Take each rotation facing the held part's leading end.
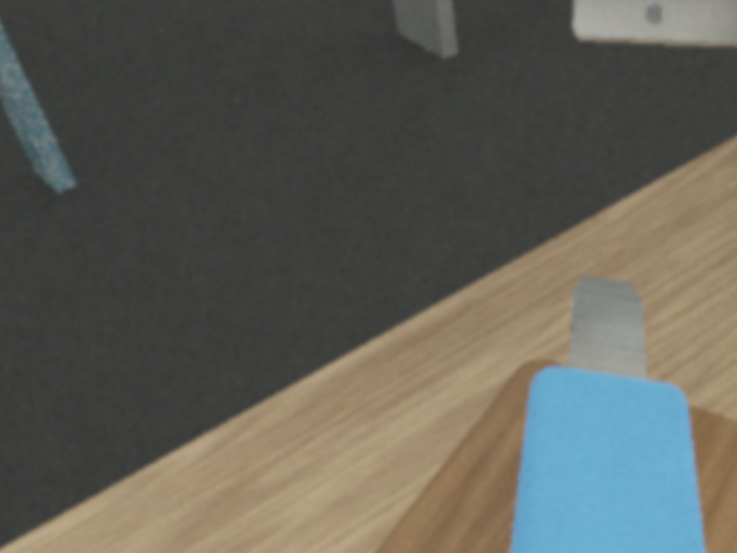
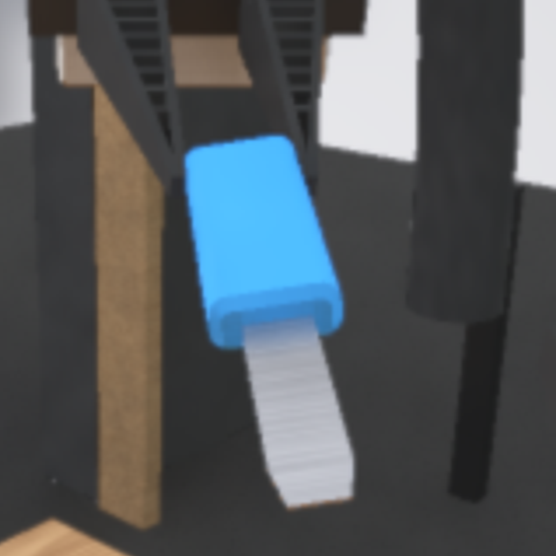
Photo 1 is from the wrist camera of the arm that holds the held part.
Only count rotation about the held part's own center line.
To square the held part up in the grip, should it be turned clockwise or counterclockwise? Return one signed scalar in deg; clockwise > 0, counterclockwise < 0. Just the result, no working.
9
